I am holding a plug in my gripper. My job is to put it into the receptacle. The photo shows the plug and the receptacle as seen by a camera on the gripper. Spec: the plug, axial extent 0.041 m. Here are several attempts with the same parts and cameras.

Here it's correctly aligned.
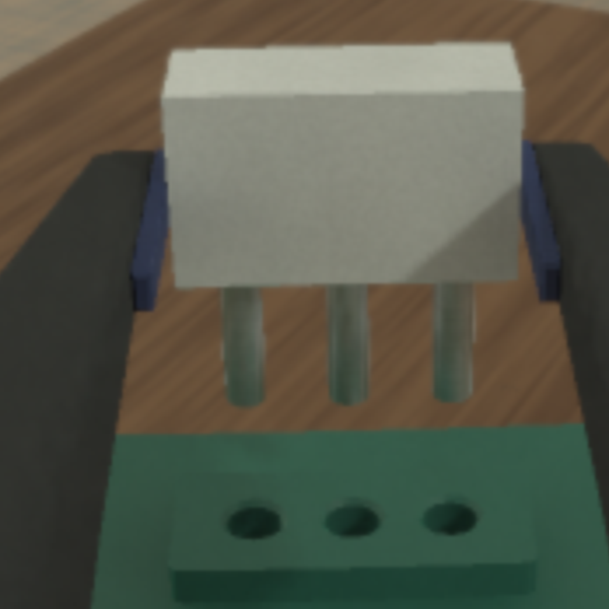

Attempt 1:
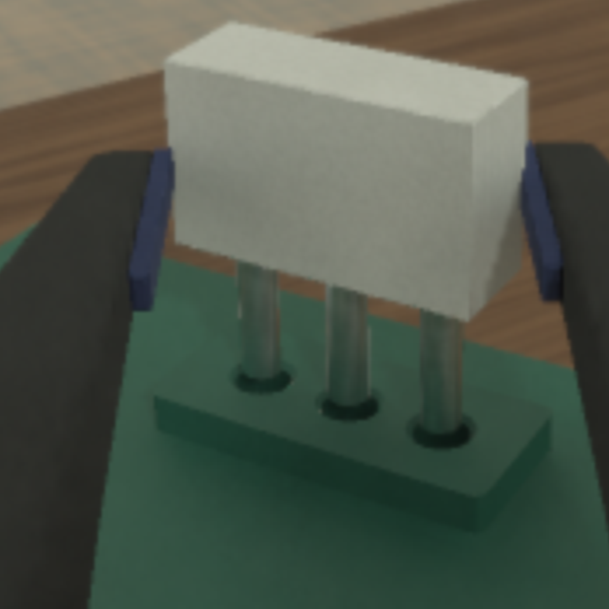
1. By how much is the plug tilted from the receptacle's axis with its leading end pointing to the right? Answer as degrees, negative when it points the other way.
0

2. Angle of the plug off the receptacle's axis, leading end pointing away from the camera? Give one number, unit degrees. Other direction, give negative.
0

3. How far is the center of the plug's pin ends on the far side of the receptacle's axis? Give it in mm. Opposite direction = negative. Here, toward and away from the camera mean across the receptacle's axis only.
0.3

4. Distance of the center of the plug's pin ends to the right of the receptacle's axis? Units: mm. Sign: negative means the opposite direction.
-0.1

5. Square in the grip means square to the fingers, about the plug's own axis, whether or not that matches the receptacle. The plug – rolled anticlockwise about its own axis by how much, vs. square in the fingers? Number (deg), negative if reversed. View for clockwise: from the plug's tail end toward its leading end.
-31

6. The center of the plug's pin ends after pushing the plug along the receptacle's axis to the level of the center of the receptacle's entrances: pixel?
(348, 400)

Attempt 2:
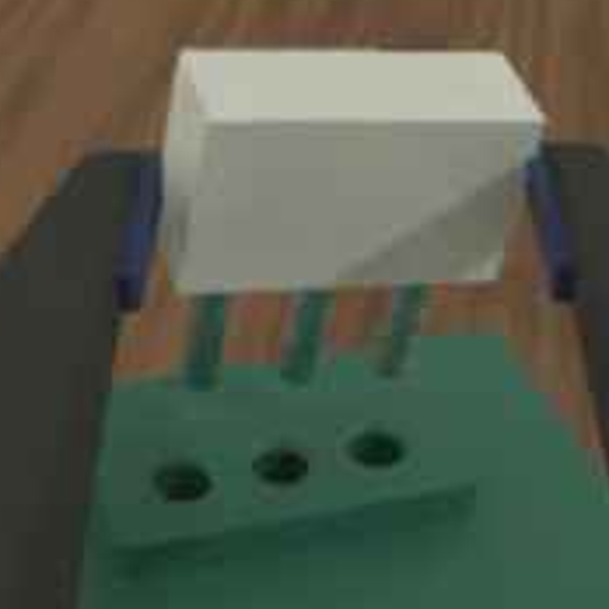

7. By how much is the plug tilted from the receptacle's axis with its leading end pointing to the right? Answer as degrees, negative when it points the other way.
-7

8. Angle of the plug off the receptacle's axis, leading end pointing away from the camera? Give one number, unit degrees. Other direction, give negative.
5

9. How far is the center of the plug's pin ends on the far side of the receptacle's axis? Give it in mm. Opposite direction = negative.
7.4

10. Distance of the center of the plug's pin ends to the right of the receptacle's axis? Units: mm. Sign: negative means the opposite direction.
1.0

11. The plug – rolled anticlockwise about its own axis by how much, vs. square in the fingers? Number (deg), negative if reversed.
16

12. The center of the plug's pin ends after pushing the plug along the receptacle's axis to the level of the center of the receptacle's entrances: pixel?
(292, 424)

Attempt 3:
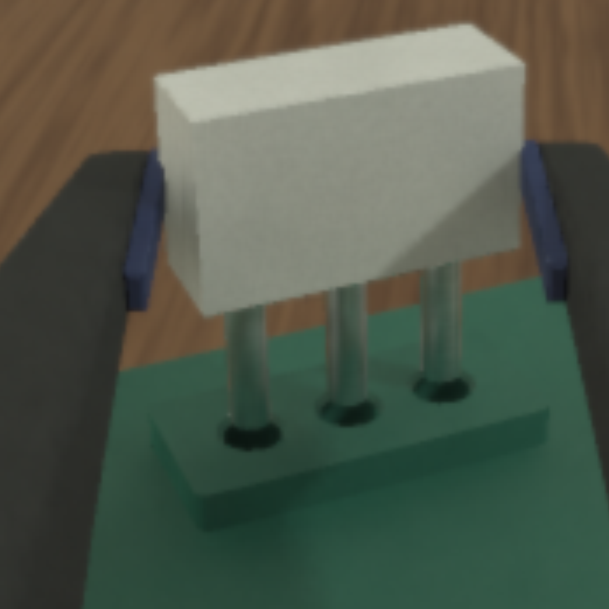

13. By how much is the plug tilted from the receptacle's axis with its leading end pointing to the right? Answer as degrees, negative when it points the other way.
0

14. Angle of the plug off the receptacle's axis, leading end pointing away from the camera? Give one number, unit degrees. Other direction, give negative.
0

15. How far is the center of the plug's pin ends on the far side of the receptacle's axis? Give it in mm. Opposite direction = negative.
0.3

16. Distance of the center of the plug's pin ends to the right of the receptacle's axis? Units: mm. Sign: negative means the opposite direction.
-0.1

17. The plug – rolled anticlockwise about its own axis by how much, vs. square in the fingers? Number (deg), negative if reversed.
22

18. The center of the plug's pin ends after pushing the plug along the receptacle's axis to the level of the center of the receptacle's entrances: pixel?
(347, 405)

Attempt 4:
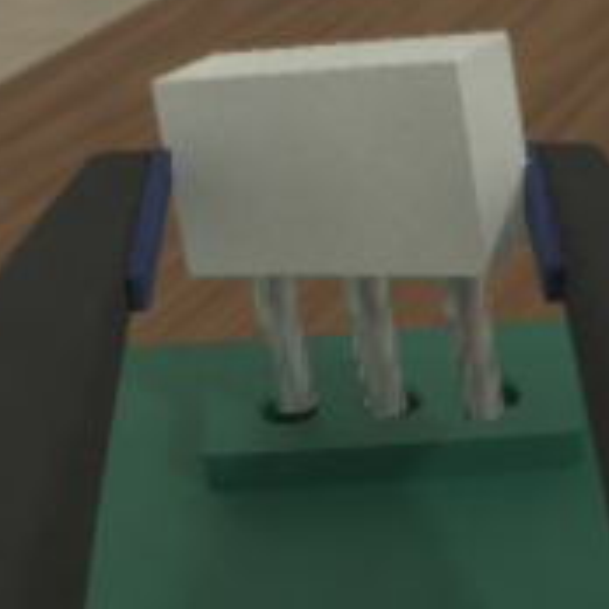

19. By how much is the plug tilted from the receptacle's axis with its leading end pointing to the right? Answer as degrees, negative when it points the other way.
6

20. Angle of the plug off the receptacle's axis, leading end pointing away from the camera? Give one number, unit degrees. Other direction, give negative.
-10

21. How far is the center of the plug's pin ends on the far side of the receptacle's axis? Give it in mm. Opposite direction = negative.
-7.6

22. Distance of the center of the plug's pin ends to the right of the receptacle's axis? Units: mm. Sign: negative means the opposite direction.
-0.5

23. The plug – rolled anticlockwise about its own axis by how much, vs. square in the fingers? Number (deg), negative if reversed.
-29

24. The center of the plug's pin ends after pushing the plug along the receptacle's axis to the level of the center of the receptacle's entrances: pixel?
(388, 433)

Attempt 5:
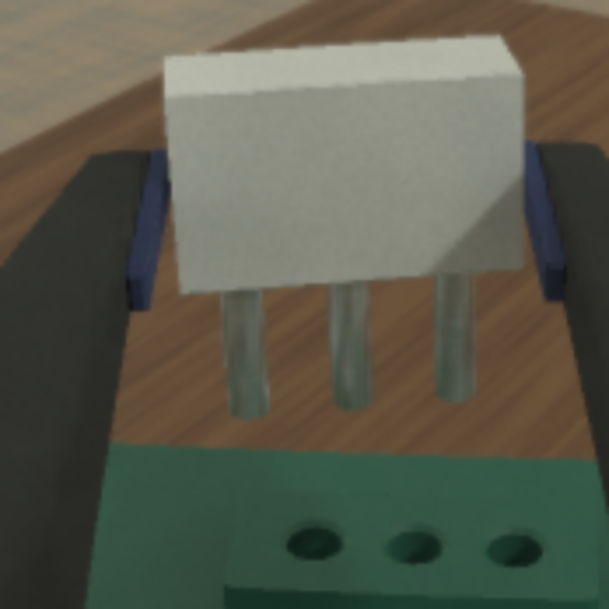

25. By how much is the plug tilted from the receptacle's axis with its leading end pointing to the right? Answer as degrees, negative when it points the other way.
1

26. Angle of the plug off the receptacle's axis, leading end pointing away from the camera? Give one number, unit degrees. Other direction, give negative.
-3

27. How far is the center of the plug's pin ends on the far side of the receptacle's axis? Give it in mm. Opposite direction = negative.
3.2

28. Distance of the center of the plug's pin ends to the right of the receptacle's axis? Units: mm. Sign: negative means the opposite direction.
-6.9

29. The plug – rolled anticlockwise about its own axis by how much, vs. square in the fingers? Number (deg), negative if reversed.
5

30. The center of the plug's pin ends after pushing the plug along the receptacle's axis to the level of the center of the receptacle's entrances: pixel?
(356, 528)

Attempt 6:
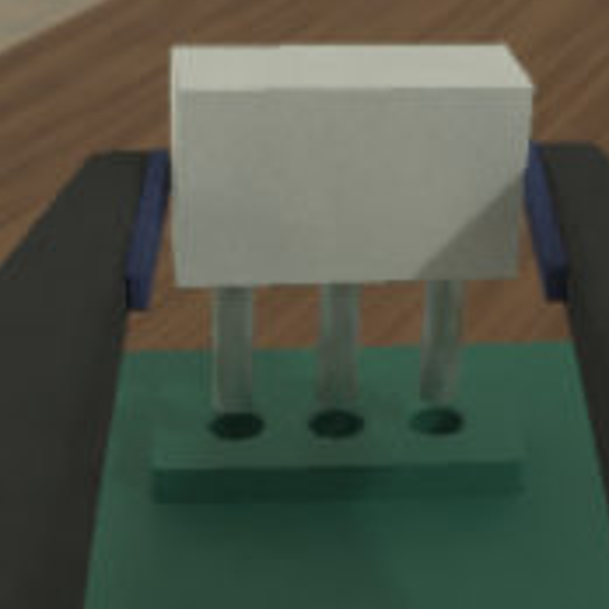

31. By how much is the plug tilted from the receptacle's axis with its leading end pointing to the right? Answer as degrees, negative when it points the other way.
-3

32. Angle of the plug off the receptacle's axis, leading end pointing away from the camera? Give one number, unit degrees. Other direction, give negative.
-1

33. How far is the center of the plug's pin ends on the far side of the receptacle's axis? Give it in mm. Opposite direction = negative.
-5.0

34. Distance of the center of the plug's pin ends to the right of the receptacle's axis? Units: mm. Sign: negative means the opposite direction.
0.0

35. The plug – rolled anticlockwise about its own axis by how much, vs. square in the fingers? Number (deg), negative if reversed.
7

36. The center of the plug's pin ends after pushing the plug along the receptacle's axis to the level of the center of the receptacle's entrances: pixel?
(337, 442)

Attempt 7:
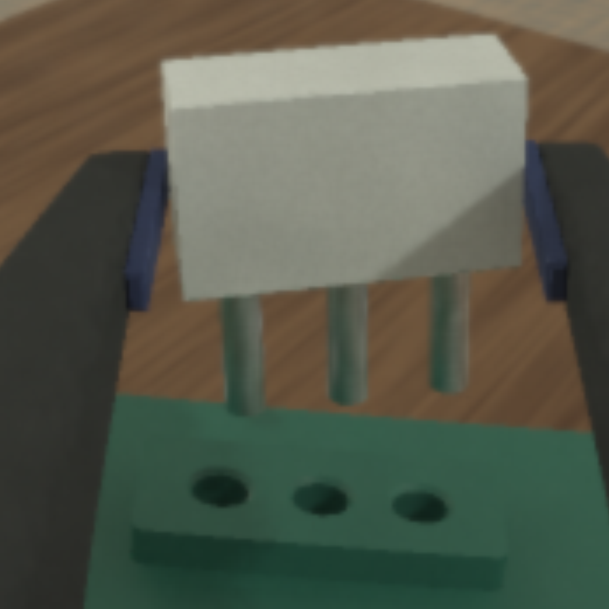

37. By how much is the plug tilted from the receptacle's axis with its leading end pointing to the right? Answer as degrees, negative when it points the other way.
7

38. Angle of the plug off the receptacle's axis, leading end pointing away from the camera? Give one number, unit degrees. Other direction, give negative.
1

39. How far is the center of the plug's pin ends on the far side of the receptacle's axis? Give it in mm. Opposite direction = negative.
2.3

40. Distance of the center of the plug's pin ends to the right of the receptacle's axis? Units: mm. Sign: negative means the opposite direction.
1.7

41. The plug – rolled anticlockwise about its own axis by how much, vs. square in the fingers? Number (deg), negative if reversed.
9

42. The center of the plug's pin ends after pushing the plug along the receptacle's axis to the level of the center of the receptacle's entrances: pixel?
(336, 485)
